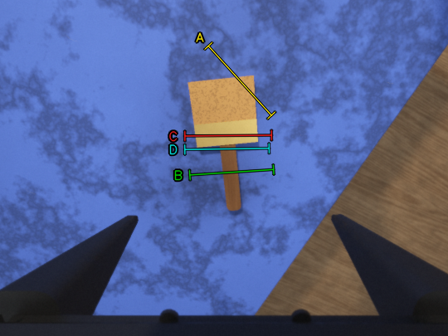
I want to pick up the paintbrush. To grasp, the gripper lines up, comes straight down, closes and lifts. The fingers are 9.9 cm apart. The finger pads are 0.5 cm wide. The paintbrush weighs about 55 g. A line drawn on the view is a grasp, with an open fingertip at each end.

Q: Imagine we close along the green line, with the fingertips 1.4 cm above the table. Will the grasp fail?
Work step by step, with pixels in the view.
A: Open fingertips: [189, 175] and [273, 169]
Way in: clear.
Between the pads: nothing. They close 0.2 cm short of it.
Answer: Yes
